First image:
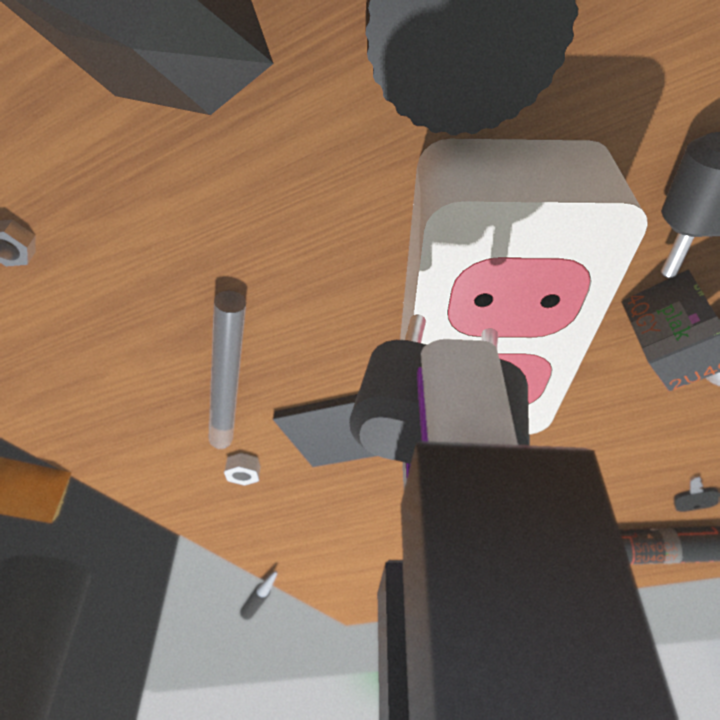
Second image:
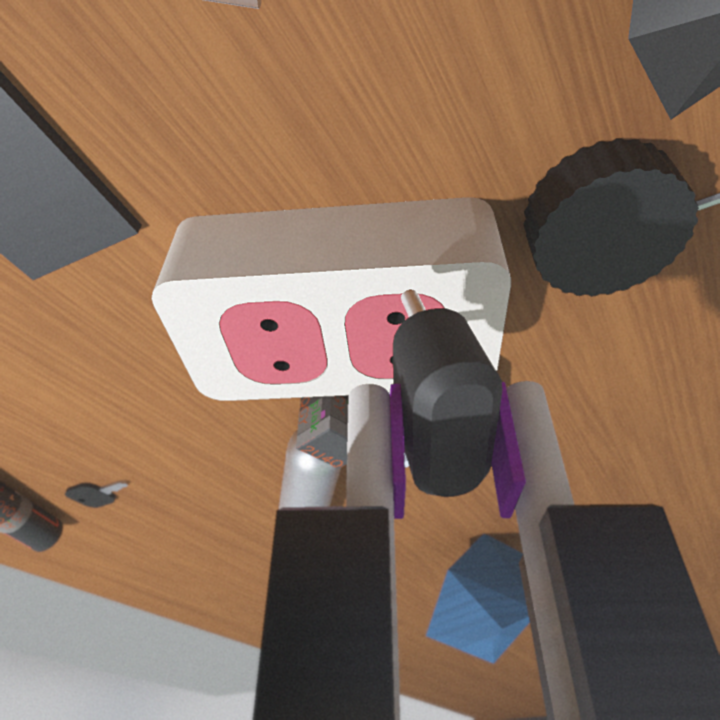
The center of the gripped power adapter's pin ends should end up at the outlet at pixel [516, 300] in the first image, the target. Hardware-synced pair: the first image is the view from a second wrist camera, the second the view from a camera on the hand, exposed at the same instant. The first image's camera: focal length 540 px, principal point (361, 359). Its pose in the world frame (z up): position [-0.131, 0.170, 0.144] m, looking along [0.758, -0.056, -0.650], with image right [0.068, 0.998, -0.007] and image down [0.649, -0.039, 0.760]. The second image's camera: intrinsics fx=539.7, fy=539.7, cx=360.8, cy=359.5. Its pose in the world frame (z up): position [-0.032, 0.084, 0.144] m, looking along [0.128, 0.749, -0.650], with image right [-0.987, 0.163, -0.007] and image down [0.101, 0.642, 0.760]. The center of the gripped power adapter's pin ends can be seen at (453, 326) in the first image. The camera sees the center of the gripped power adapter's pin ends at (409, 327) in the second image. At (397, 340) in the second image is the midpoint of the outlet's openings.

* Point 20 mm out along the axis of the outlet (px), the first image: (530, 353)
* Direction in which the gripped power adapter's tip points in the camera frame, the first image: [0.22, -0.61, 0.76]
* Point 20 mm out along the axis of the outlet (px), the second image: (399, 391)
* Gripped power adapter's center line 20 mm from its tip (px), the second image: (428, 372)
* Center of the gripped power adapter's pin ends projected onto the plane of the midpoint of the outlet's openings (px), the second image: (406, 291)
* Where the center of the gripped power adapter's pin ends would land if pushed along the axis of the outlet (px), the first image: (448, 291)

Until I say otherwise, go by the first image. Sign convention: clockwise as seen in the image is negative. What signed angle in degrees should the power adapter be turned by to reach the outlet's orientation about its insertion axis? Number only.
3

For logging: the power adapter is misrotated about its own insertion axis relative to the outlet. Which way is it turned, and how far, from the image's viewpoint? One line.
clockwise 3 degrees

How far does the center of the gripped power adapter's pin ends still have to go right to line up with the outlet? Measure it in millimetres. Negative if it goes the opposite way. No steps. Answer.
17.8

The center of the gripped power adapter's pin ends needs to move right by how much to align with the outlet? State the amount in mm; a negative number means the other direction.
17.8

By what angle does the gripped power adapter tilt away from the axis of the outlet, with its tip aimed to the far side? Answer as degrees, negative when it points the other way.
14

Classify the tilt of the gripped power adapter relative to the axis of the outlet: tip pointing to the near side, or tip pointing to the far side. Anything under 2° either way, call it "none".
Far side

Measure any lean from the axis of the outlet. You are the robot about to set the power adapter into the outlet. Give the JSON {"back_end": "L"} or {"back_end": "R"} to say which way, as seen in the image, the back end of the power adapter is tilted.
{"back_end": "L"}

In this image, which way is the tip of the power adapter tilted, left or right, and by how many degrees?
Right, 8 degrees

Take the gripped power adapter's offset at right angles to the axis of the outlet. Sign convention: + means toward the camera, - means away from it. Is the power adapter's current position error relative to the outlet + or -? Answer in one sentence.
The error is +.

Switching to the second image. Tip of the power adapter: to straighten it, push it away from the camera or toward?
Toward

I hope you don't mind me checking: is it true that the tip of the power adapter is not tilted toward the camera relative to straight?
Yes

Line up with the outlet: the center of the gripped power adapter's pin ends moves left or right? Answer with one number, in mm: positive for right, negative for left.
-3.6

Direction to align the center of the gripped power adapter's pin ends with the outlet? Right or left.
Left
